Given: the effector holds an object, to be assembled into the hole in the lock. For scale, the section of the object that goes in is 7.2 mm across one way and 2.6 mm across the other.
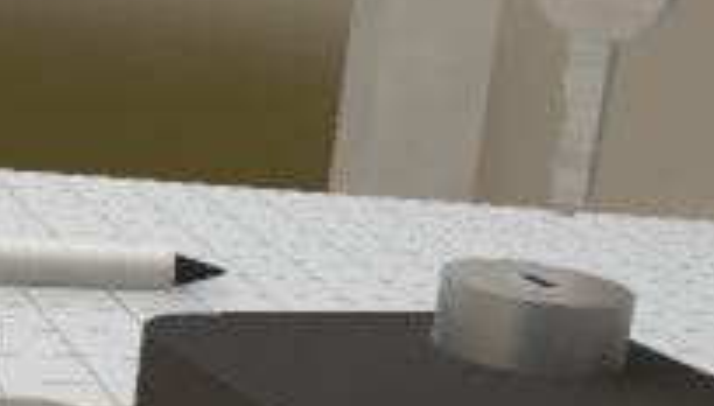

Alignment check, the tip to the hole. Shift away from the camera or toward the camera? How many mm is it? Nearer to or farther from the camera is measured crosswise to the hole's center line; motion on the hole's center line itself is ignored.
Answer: Hard to tell from this view: probably between 7.0 mm toward and 5.0 mm away. A closer look or another angle would help.
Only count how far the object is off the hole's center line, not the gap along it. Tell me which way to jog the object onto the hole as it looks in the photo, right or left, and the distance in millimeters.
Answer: Left, 2.1 millimeters
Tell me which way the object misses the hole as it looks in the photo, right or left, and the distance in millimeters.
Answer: Right, 2.1 millimeters
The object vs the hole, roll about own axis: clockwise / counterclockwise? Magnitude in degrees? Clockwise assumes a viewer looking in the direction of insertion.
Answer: Can't tell exactly from this view: somewhere between 19.0 degrees counterclockwise and 54.0 degrees counterclockwise. I'd look again from closer, or from another side.
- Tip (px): [563, 215]
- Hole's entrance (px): [538, 281]
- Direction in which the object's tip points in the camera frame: [-0.17, 0.98, 0.12]
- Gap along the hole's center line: 10.2 mm
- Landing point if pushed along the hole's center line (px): [553, 281]
